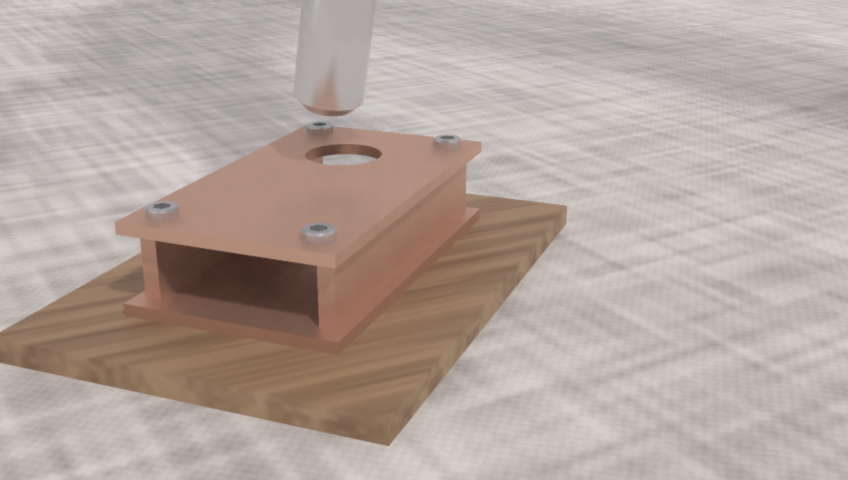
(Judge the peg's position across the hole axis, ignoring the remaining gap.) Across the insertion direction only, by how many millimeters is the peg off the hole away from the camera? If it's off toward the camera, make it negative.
-7.2 mm

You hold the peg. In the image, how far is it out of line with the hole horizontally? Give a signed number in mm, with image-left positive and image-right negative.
+2.8 mm

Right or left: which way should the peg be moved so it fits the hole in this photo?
right

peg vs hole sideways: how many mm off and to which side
2.8 mm, left

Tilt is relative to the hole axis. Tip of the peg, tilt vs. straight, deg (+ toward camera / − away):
-9.1°

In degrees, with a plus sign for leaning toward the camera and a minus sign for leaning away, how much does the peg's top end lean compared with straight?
+9.1°

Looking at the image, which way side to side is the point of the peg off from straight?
Left

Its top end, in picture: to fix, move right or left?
left
